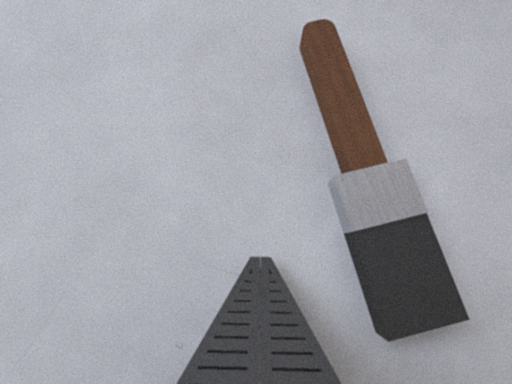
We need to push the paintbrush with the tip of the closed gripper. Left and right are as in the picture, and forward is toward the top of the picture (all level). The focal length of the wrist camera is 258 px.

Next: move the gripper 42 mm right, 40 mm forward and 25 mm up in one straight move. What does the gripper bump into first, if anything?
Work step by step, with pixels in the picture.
Path of the gripper's tip: [260, 262] to [365, 160]
Height above the table: 4 mm to 29 mm
Nothing is in the way.
Answer: Nothing
